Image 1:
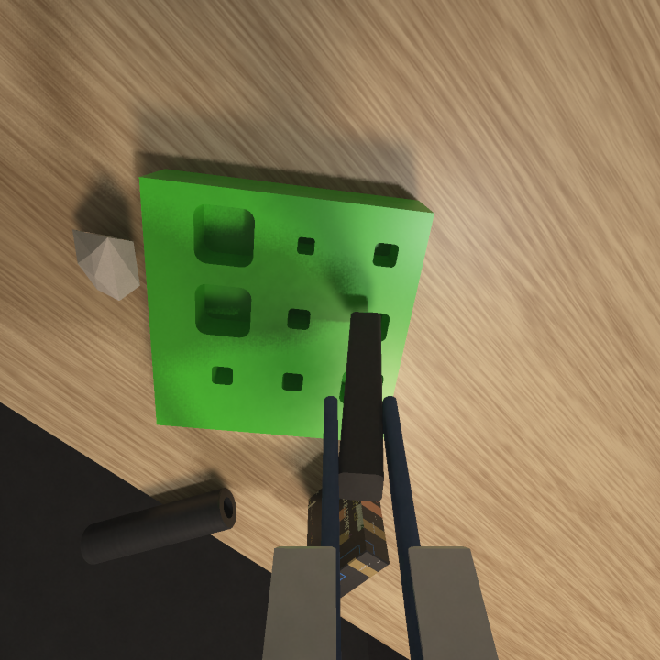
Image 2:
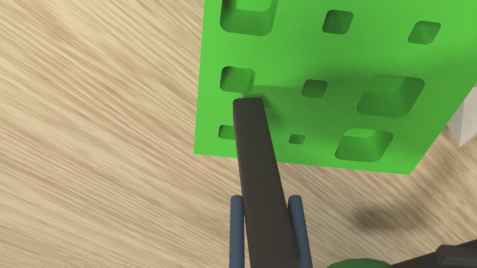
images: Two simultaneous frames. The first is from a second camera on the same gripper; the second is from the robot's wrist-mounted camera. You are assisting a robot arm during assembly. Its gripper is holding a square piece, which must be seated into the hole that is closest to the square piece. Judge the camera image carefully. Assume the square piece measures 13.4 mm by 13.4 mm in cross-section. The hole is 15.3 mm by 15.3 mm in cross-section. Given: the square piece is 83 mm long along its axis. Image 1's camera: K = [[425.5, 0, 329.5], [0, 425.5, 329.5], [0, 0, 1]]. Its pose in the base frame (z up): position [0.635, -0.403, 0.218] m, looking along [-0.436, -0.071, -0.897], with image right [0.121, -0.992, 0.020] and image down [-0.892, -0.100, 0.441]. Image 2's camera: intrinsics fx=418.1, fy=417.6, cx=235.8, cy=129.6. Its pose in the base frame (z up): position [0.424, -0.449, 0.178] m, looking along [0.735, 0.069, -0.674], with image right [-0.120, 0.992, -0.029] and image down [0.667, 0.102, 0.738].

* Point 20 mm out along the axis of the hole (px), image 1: x=377, y=346

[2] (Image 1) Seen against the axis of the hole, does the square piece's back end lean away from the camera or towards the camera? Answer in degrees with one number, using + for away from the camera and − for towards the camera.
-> 8

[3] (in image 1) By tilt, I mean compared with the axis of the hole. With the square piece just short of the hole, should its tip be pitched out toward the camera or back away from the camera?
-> Back away from the camera
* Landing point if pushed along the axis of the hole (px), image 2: x=247, y=92

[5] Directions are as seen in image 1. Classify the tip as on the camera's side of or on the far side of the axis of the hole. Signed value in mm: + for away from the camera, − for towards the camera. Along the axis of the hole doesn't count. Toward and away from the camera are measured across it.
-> -8.1

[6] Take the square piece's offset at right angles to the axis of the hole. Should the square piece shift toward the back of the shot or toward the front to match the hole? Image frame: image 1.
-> Toward the back
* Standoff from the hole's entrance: 12.1 mm

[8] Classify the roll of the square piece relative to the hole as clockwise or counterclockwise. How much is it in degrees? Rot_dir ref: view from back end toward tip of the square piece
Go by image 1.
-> Counterclockwise, 7°
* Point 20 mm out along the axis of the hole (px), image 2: x=236, y=111
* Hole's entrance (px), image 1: x=372, y=326
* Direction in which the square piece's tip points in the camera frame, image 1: [0.09, -0.59, 0.80]
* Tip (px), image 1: x=365, y=324
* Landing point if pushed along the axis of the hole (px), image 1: x=362, y=313
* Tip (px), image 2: x=247, y=110
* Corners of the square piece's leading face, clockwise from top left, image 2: x=232, y=98, x=262, y=97, x=262, y=121, x=232, y=123
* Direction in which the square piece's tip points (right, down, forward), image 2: [-0.08, -0.61, 0.79]
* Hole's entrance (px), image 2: x=237, y=80

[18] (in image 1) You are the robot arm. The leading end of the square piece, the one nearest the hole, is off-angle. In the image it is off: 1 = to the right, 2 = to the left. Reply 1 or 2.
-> 1

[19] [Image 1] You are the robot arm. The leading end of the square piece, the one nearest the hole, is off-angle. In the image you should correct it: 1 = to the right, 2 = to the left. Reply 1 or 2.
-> 2
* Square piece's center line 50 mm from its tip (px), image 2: x=261, y=191
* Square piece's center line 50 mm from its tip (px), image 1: x=362, y=405

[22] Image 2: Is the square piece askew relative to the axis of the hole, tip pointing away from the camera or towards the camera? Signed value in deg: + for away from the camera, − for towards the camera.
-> 10

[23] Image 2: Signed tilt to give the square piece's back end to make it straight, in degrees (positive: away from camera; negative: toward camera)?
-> +10°
